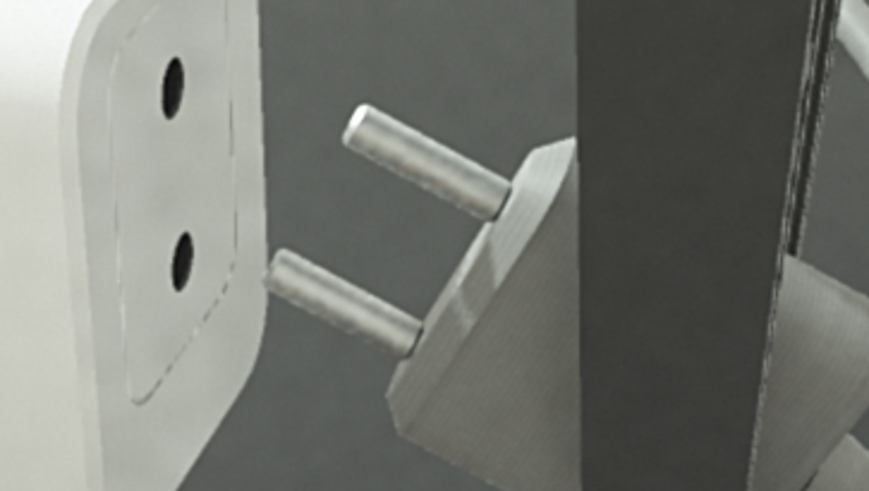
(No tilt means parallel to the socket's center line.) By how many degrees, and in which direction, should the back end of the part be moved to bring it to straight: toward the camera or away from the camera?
19°, toward the camera
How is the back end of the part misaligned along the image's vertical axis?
Tilted down
